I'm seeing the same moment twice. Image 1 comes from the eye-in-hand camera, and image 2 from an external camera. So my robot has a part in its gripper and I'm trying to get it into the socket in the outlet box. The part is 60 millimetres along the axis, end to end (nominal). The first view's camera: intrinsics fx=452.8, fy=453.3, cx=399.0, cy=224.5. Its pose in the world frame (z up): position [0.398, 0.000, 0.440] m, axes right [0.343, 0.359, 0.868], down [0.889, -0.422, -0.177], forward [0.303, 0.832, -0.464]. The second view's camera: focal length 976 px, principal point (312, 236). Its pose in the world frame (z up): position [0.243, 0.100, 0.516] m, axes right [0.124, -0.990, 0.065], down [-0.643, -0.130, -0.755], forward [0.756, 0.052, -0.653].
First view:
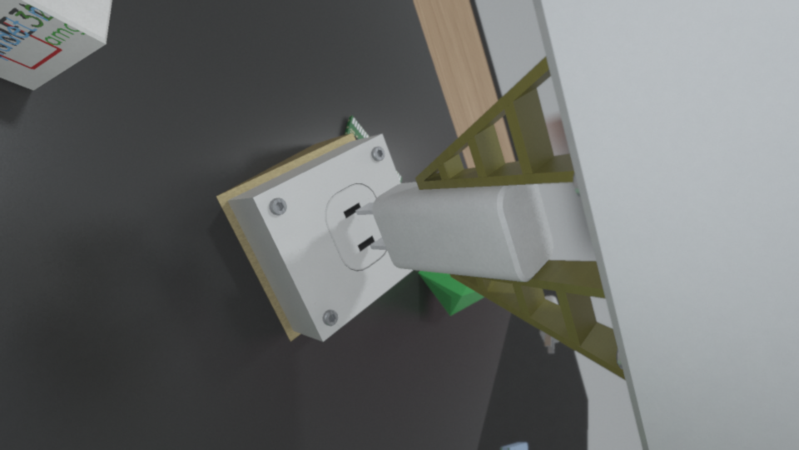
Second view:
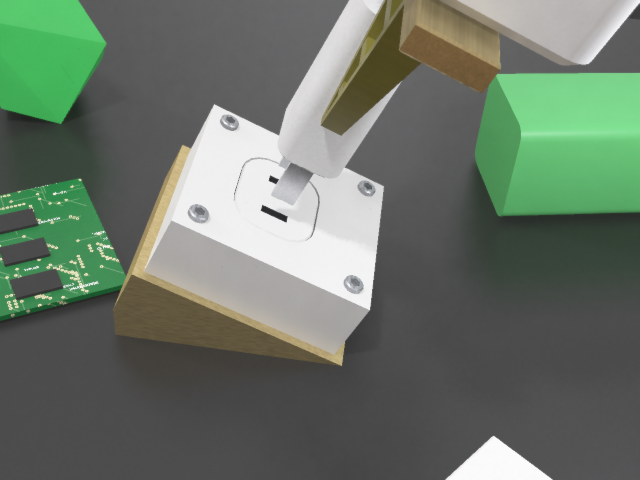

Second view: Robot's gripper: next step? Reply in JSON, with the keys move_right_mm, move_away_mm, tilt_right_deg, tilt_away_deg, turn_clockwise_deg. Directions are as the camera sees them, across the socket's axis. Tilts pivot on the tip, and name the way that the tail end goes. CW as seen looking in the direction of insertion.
{"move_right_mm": 0.3, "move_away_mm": 0.3, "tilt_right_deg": 0, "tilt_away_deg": 0, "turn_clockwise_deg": 0}
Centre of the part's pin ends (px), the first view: (369, 225)
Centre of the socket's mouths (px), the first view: (359, 227)
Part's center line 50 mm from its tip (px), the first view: (492, 226)
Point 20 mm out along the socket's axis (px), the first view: (398, 227)
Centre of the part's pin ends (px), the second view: (285, 184)
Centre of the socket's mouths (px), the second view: (278, 198)
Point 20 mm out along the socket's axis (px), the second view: (311, 144)
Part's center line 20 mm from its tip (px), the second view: (320, 128)
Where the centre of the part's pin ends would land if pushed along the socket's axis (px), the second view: (276, 198)
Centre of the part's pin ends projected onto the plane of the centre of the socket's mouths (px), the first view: (360, 225)
